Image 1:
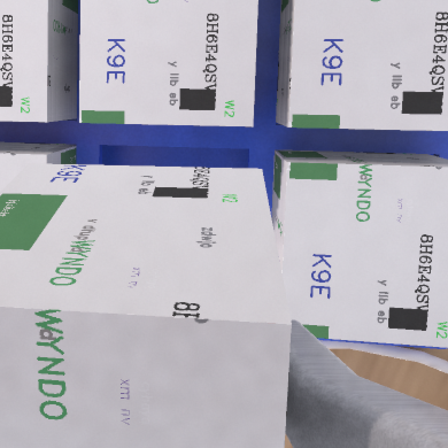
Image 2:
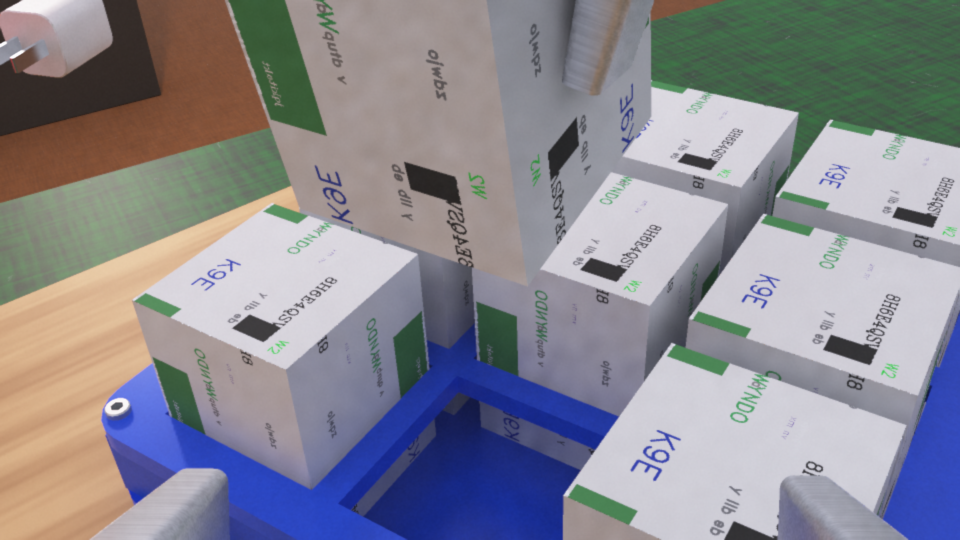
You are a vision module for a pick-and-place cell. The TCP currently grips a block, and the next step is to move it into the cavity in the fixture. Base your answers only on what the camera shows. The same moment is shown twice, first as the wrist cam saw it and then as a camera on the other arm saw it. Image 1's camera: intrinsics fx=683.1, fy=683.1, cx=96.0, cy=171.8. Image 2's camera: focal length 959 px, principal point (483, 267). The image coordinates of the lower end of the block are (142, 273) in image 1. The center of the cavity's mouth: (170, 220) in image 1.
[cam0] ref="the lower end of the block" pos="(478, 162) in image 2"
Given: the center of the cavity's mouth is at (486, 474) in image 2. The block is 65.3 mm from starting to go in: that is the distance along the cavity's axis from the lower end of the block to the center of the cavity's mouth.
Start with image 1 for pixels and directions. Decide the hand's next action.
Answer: Tilt the block's rear end 10° up in the image, pivoting on its leading end. Shift the block 0.0024 m down in the image. Then push it straight in.
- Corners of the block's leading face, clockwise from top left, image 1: (28, 163), (262, 168), (253, 379), (40, 363)
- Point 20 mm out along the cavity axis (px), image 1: (164, 235)
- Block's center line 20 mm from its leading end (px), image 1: (126, 332)
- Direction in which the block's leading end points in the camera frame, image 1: [0.18, -0.28, 0.94]
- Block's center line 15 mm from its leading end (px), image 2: (463, 76)
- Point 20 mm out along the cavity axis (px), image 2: (481, 396)
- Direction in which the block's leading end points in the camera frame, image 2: [0.13, 0.70, 0.70]
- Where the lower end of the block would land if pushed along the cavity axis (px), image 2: (493, 465)
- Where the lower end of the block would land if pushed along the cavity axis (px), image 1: (171, 211)
